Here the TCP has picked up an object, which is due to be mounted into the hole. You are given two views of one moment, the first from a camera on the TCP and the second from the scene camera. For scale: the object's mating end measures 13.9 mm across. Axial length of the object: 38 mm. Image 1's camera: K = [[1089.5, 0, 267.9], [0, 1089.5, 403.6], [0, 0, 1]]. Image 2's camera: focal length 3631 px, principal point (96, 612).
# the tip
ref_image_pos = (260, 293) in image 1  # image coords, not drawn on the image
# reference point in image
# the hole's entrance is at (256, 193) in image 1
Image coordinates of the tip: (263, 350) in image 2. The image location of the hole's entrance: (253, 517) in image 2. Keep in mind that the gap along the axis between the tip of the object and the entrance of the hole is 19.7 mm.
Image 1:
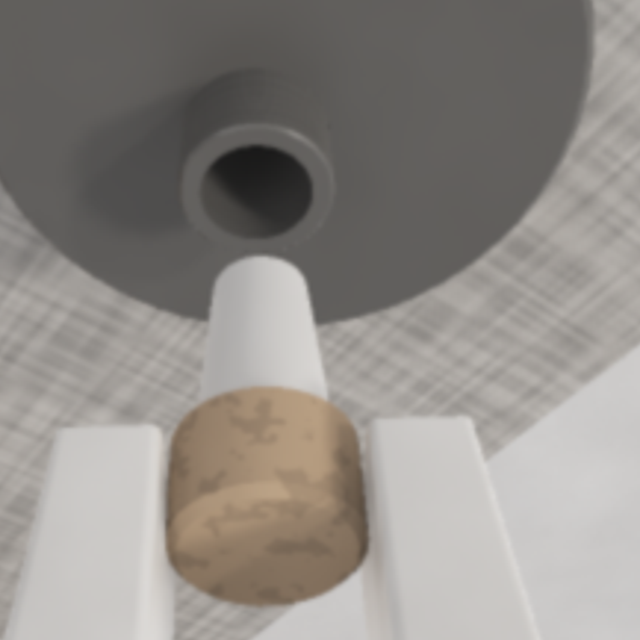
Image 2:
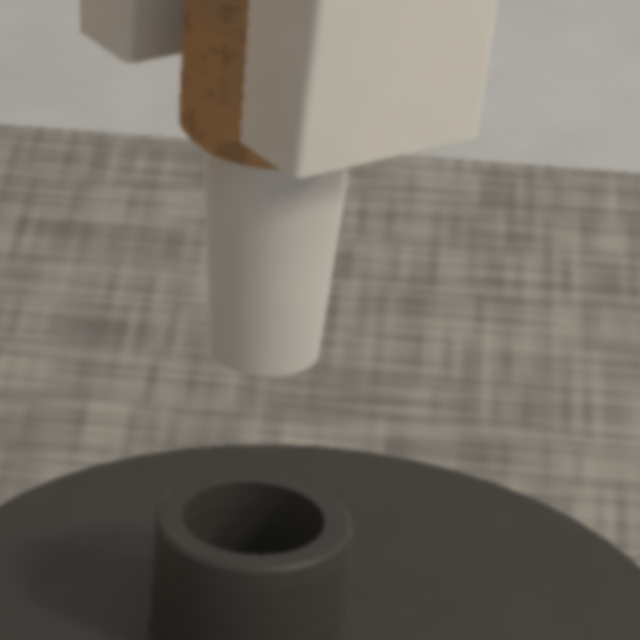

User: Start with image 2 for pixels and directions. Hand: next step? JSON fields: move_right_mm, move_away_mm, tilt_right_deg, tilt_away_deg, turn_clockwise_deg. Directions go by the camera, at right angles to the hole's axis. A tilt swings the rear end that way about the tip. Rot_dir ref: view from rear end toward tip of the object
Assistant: {"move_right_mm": 0.1, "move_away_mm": 0.2, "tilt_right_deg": 0, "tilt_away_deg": 0, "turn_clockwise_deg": 0}
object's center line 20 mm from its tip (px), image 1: (263, 416)
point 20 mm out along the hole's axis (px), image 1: (259, 293)
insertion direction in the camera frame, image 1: [-0.02, -0.72, 0.69]
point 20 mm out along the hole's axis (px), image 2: (264, 347)
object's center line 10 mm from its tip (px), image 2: (269, 261)
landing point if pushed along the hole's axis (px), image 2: (252, 518)
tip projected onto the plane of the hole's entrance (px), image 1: (257, 194)
